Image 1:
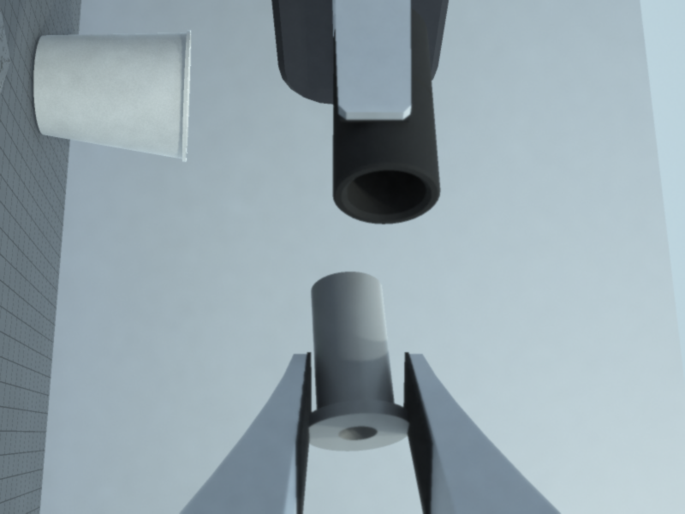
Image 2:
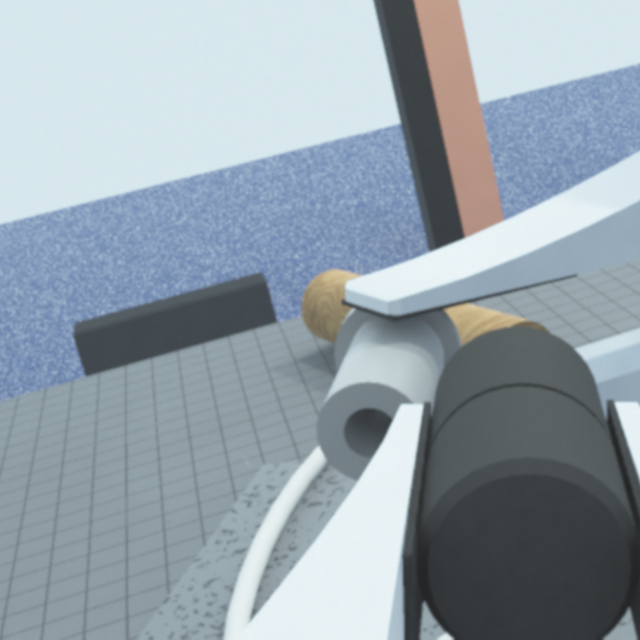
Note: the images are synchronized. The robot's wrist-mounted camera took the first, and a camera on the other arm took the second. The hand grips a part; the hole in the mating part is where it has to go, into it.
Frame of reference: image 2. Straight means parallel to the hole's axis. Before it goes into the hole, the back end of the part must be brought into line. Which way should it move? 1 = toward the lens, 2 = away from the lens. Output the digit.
2

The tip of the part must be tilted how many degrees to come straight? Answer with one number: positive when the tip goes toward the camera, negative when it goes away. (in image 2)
+4.0°

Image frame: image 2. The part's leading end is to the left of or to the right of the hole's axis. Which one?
Left

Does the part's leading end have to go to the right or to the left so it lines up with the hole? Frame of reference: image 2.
Right

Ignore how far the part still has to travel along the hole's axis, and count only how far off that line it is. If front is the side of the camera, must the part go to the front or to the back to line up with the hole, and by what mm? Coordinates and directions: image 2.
To the front, 7.8 mm.

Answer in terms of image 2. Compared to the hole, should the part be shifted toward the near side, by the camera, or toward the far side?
Toward the near side, 7.8 mm.

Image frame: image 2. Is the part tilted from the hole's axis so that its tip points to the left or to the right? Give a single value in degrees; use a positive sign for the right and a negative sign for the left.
-3.0
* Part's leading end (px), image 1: [346, 290]
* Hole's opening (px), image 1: [386, 196]
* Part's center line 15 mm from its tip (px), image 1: [352, 373]
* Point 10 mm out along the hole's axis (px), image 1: [388, 253]
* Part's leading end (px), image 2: [370, 433]
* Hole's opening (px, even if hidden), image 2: [516, 404]
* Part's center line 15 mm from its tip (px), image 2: [389, 379]
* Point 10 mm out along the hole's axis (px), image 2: [514, 372]
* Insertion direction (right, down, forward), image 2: [0.00, 0.19, -0.98]
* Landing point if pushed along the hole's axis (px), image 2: [363, 462]
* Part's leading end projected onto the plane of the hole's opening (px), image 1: [346, 248]
